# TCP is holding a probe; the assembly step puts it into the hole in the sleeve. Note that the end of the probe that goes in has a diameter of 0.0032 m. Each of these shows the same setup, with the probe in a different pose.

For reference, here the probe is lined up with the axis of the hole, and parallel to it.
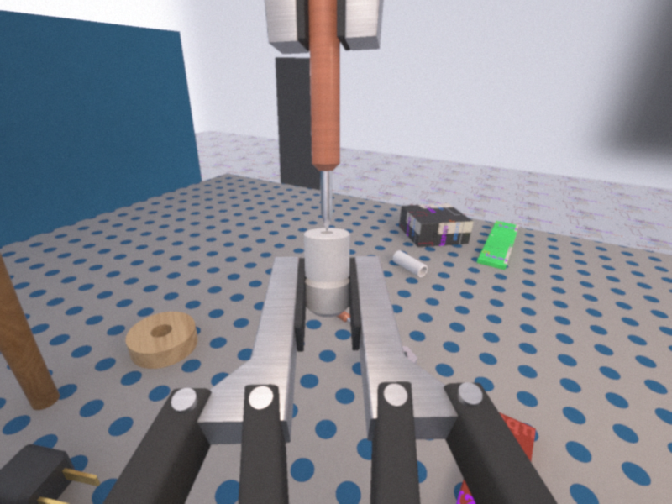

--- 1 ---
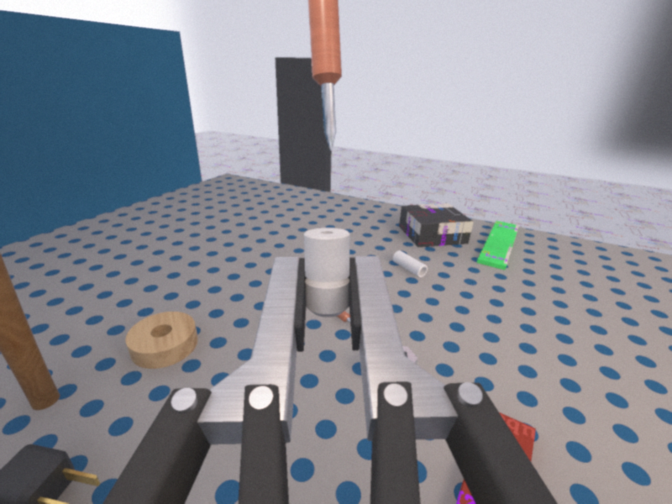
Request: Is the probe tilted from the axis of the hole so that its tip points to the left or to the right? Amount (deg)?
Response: 3° right
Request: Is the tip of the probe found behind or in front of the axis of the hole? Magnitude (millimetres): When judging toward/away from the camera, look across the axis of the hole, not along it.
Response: 0.1 mm behind
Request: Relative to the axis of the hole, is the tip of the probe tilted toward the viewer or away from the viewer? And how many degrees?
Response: 6° toward

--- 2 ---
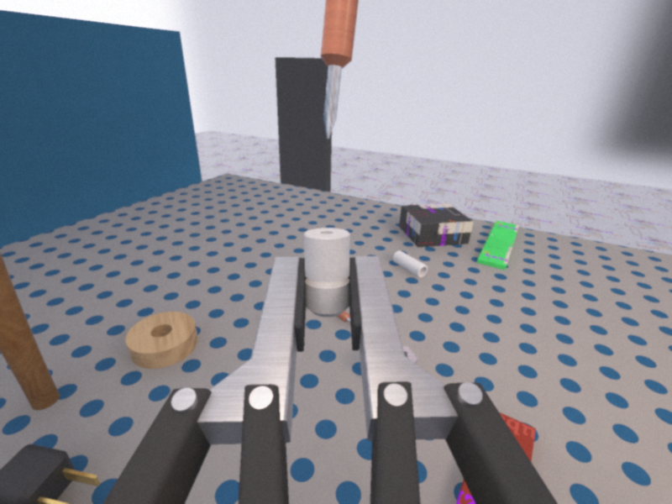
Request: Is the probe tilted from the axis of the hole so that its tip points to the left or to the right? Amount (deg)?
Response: 7° left
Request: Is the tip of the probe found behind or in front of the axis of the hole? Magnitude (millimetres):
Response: 4.4 mm in front
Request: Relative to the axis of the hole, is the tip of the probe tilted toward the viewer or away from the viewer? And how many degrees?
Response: 1° toward

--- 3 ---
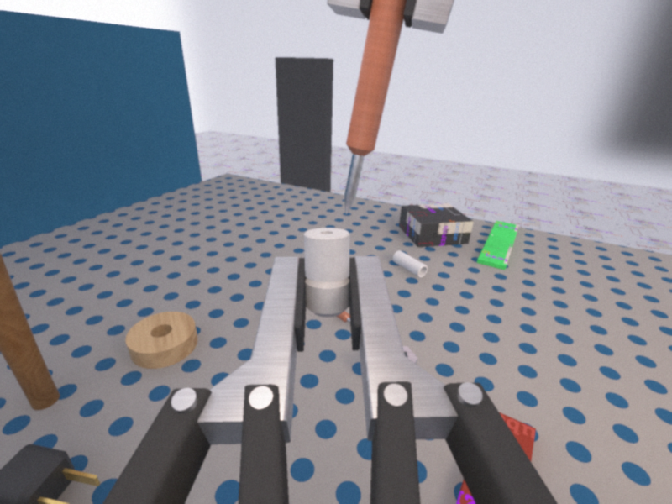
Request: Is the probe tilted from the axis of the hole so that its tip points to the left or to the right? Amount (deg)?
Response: 11° left
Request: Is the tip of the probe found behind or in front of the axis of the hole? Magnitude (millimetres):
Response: 0.2 mm behind
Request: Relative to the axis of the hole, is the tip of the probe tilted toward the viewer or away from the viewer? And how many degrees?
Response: 9° away

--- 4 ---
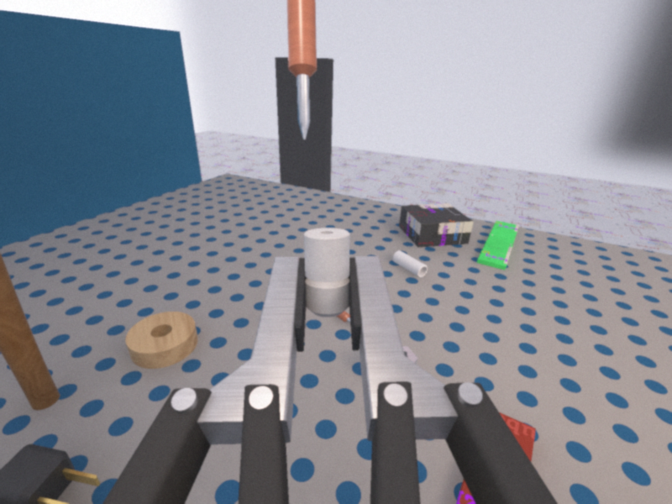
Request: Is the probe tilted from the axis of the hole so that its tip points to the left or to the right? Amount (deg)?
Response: 0°
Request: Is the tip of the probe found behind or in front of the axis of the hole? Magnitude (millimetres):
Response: 4.7 mm behind
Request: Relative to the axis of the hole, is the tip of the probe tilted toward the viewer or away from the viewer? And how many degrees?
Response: 9° toward

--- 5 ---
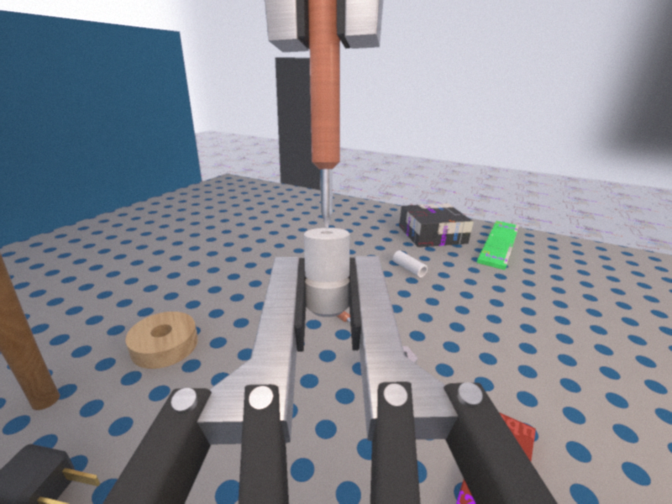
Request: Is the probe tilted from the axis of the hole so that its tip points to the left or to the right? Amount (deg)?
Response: 0°
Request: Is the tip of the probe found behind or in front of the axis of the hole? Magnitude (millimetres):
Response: 0.0 mm
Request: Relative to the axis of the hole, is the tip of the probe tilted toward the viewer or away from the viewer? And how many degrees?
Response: 0°

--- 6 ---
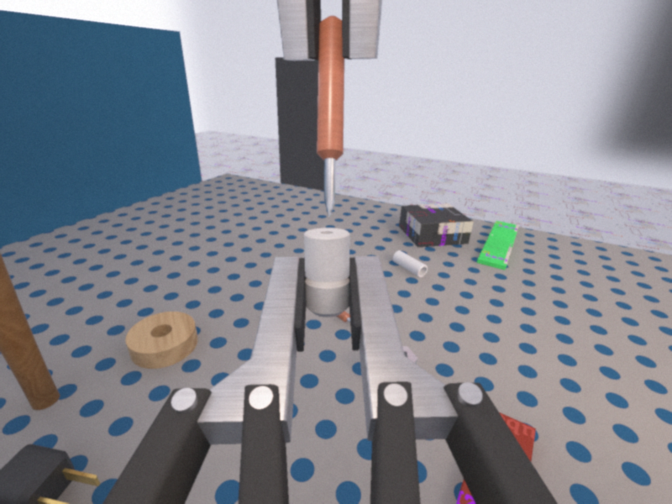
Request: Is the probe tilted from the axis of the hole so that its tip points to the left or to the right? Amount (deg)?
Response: 2° left
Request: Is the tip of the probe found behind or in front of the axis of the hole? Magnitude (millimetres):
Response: 2.4 mm behind
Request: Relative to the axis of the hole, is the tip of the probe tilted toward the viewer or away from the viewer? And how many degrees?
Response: 18° toward

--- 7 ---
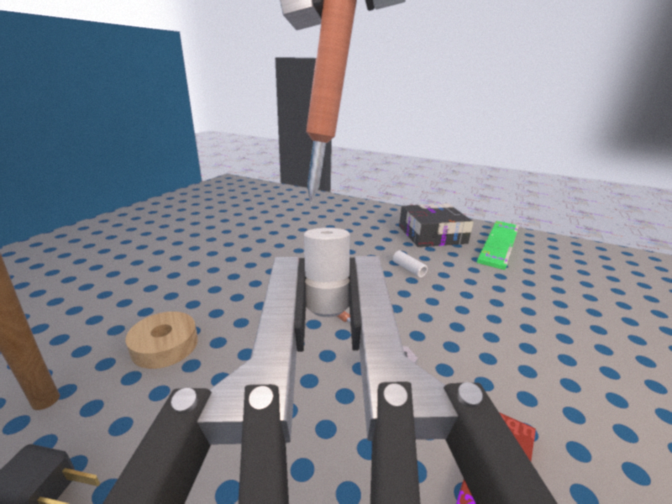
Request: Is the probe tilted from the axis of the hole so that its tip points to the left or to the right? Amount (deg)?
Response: 10° left
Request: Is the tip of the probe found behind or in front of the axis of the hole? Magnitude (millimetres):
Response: 0.2 mm in front
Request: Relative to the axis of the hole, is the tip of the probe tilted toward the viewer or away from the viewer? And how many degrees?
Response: 3° away
